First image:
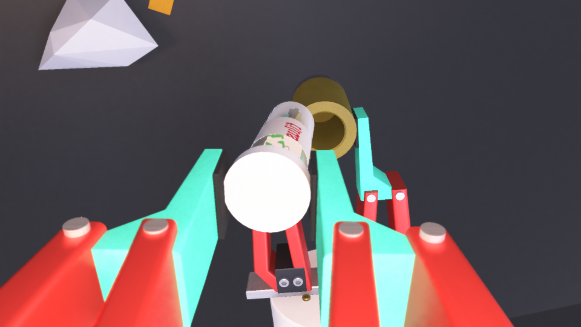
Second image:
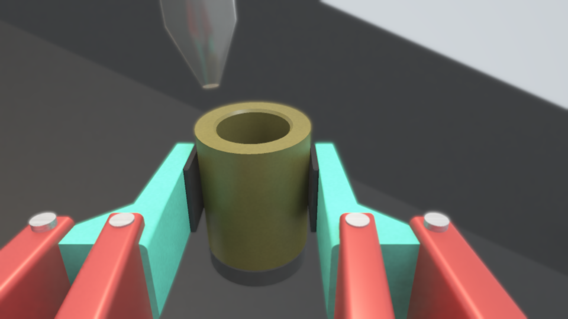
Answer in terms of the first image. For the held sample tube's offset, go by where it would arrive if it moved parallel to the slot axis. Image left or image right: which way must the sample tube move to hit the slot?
Image right
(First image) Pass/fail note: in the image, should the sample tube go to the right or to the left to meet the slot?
To the right
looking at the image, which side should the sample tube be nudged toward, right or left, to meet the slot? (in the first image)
right
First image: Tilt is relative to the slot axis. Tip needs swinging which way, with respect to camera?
Toward the camera.
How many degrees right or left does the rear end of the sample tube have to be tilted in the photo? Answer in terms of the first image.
5° right.
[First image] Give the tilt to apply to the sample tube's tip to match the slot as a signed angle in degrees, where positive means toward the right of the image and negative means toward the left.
-5°
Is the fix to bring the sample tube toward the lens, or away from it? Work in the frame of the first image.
Away from the lens, 13 mm.
